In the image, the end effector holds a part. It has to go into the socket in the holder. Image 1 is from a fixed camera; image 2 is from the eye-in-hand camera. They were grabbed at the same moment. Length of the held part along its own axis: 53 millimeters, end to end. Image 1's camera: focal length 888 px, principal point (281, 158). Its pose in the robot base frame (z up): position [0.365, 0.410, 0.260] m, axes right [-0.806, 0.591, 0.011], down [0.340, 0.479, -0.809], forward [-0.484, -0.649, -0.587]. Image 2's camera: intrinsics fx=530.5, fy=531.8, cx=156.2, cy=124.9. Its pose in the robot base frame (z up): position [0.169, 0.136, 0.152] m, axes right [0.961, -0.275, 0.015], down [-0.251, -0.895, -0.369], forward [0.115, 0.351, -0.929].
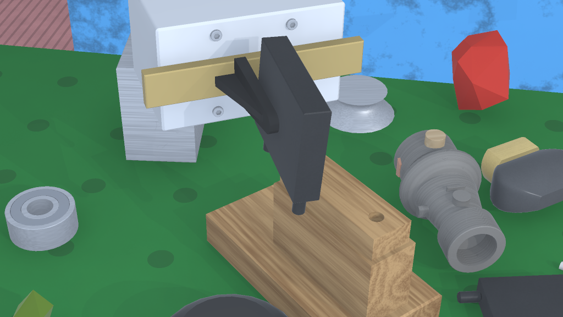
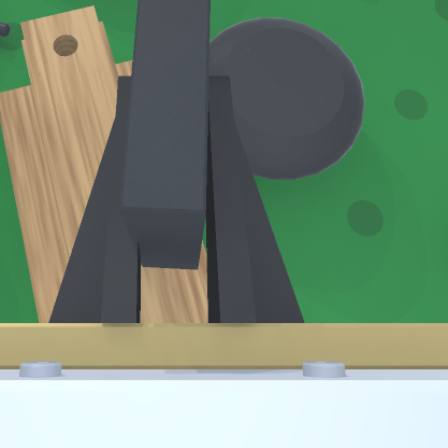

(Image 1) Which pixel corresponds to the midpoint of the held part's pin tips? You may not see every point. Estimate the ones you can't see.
(283, 179)
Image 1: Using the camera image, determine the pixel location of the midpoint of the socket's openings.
(343, 190)
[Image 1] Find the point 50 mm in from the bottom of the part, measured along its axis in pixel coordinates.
(294, 78)
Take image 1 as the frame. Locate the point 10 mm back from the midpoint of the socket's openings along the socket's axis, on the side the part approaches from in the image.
(344, 171)
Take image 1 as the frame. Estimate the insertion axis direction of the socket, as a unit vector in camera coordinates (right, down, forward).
[-0.01, 0.81, 0.59]
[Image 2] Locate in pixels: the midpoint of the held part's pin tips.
(177, 155)
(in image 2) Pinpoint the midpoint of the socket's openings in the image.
(83, 116)
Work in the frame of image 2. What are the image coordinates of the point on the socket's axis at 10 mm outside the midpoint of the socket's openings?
(78, 100)
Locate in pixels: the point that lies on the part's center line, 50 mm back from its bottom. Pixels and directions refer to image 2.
(173, 34)
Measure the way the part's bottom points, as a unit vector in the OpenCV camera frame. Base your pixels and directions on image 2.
[0.05, 0.41, 0.91]
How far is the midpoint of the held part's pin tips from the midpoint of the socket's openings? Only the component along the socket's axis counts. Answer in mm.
4 mm
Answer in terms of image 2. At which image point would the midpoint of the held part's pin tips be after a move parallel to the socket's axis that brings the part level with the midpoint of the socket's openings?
(176, 160)
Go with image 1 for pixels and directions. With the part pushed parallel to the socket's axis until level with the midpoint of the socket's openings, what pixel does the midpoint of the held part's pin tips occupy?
(282, 186)
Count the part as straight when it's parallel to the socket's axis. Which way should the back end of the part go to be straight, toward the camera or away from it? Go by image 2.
Toward the camera, by 3°.
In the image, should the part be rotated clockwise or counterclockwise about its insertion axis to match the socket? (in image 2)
counterclockwise
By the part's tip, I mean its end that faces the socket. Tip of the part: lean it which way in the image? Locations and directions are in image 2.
Left
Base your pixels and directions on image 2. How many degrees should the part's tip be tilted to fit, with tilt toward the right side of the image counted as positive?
-3°
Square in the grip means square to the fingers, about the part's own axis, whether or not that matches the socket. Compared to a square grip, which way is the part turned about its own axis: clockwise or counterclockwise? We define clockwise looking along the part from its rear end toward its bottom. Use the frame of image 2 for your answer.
Clockwise
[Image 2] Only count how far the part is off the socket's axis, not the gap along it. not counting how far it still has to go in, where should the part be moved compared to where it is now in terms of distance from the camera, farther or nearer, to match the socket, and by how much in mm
farther, 13 mm
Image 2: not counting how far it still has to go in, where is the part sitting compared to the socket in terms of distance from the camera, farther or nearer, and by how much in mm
nearer, 13 mm
